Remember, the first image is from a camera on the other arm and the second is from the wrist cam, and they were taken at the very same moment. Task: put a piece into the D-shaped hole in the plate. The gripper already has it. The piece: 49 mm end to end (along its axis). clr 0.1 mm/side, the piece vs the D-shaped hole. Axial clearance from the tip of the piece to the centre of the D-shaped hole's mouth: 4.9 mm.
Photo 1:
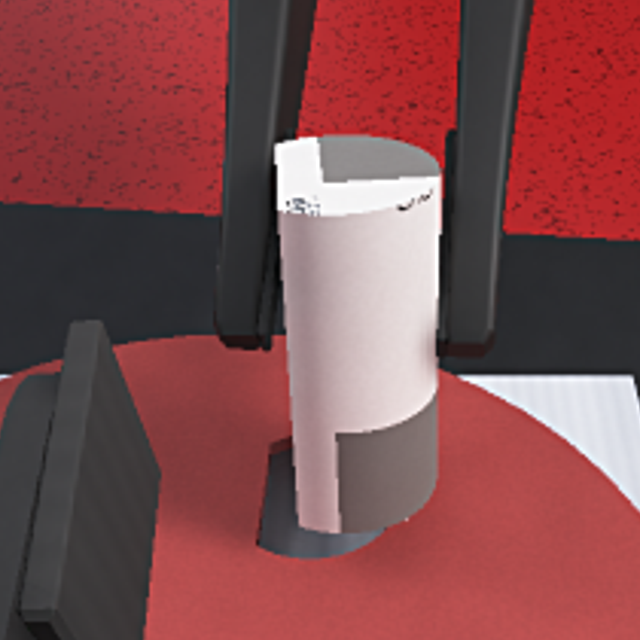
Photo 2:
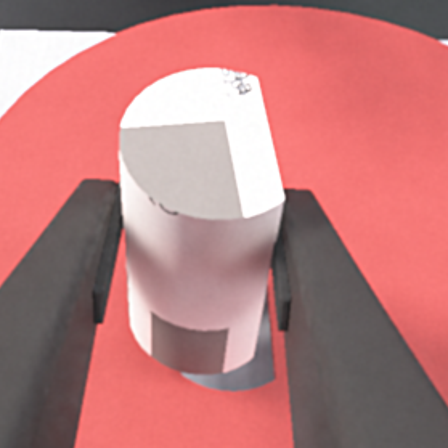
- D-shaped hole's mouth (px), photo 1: (313, 492)
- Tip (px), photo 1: (347, 475)
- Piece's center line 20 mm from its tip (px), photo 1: (343, 361)
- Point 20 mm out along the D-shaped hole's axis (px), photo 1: (305, 393)
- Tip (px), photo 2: (202, 307)
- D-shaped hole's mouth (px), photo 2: (230, 328)
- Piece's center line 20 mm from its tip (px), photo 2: (207, 249)
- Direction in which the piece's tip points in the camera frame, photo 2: [-0.08, 0.57, 0.82]
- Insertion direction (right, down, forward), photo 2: [-0.07, 0.66, 0.75]
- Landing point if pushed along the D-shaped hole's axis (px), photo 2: (201, 322)
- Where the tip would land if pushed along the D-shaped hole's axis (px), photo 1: (348, 498)
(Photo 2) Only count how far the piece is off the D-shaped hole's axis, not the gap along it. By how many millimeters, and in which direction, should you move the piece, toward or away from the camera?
0.6 mm toward the camera
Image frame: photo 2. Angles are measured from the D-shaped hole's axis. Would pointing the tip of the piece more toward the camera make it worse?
No
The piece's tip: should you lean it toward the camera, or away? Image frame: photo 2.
toward
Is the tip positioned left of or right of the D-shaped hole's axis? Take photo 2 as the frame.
Left
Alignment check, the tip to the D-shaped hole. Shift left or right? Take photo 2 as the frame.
Right
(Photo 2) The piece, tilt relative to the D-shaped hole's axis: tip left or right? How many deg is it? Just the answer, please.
1° left
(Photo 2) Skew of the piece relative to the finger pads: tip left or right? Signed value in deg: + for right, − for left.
0
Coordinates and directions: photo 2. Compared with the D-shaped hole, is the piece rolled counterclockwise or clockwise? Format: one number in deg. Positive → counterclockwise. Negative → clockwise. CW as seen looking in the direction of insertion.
+7
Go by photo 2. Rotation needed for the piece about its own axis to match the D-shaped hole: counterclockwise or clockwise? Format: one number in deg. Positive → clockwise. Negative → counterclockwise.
+7
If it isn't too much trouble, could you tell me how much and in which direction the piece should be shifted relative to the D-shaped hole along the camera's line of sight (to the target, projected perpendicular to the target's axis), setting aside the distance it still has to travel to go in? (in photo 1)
1.7 mm away from the camera
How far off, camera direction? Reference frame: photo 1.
1.7 mm too close to the camera.
